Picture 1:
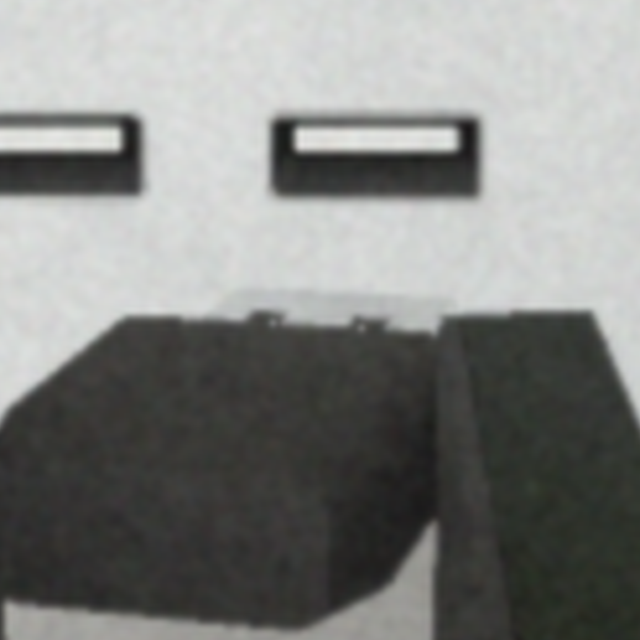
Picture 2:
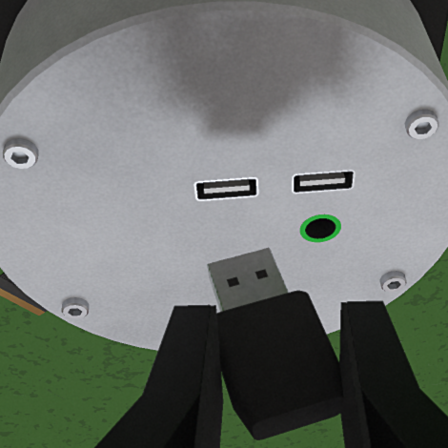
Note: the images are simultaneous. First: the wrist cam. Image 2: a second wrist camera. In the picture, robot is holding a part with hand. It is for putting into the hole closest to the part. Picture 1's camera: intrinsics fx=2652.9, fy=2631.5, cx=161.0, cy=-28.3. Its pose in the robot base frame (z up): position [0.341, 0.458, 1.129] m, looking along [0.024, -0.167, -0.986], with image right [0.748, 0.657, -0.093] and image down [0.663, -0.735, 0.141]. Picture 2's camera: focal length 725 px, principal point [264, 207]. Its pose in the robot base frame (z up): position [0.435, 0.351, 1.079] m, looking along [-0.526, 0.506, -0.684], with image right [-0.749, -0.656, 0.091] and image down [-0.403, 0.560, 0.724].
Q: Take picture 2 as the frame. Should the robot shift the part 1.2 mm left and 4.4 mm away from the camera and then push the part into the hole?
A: No. Swing the part's rear end 12.6° left, pivoting on its leading end. Then make that move, and guide it straight in.
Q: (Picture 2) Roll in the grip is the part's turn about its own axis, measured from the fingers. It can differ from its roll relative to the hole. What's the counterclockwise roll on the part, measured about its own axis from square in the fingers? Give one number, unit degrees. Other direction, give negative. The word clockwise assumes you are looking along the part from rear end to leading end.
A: -0.1
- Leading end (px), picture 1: [346, 332]
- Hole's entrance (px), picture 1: [376, 156]
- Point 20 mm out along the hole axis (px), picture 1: [370, 234]
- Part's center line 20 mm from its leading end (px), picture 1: [238, 448]
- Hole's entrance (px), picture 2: [226, 189]
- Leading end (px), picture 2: [239, 262]
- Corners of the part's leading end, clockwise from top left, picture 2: [206, 262], [269, 246], [270, 261], [208, 278]
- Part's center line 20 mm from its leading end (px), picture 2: [273, 351]
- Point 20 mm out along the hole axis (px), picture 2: [232, 262]
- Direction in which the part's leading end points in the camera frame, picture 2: [-0.31, -0.69, 0.65]
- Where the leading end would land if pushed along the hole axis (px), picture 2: [231, 173]
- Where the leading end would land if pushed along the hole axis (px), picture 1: [356, 226]
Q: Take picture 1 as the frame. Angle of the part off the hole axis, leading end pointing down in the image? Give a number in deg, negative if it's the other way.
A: 0.0
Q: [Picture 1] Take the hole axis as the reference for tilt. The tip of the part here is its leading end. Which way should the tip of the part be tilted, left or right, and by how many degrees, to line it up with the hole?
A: Left, 12.7 degrees
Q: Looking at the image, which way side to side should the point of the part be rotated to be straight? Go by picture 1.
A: Left
